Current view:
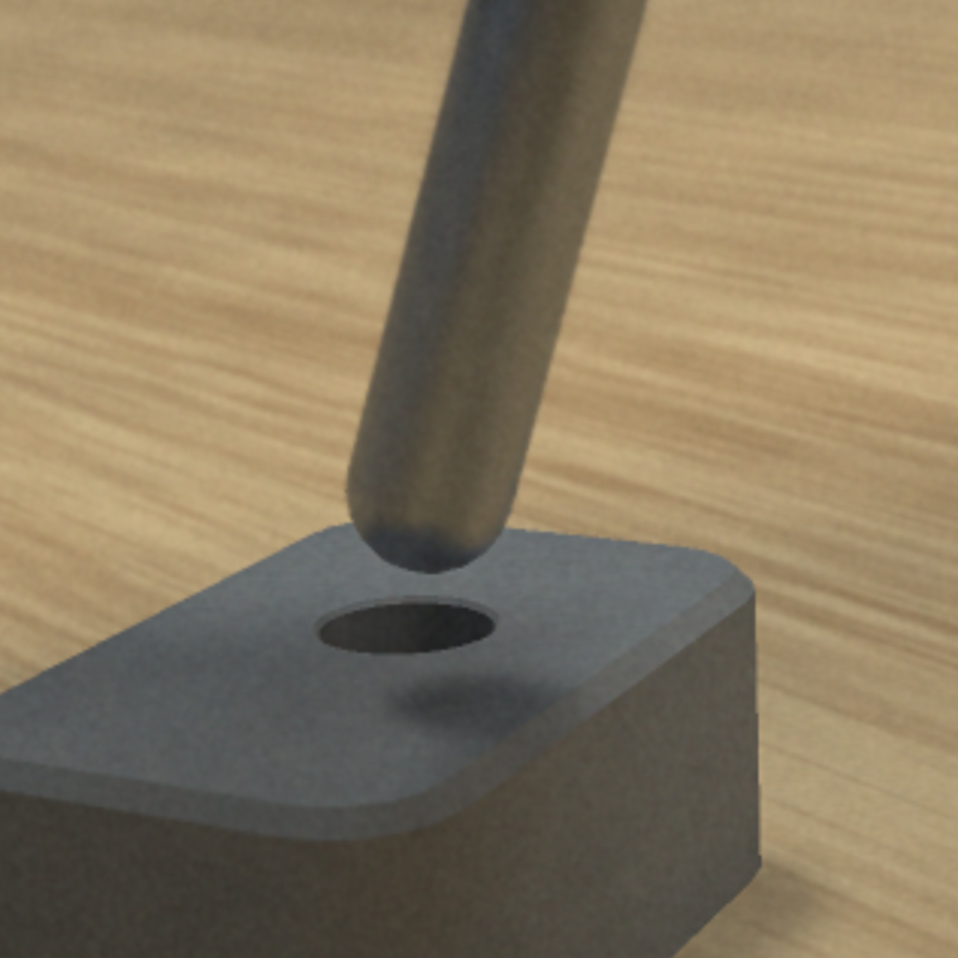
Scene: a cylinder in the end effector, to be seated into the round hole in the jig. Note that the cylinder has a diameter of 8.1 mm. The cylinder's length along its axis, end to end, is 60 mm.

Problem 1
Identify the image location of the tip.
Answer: [409, 565]
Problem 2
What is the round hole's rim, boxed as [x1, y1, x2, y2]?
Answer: [318, 597, 494, 652]
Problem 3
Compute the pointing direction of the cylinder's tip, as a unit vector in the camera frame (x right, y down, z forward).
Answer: [-0.25, 0.94, 0.22]
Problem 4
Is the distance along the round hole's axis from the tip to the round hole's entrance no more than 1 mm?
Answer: no
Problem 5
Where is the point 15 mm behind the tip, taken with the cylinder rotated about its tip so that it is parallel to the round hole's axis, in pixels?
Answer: [396, 260]
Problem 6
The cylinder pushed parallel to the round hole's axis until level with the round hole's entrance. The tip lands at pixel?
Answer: [415, 684]
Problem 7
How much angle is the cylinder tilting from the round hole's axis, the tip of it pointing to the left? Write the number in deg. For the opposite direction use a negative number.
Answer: 16
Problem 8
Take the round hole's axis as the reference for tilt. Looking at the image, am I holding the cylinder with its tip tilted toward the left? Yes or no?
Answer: Yes
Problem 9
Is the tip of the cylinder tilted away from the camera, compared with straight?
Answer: Yes
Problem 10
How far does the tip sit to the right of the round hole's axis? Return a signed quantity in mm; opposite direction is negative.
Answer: 0.3
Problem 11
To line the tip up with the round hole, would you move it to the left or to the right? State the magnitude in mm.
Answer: 0.3 mm left
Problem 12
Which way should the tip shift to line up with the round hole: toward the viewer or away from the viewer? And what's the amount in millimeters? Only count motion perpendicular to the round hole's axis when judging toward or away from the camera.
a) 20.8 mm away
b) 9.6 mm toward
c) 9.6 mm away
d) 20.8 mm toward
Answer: c
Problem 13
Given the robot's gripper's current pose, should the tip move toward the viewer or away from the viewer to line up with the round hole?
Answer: away
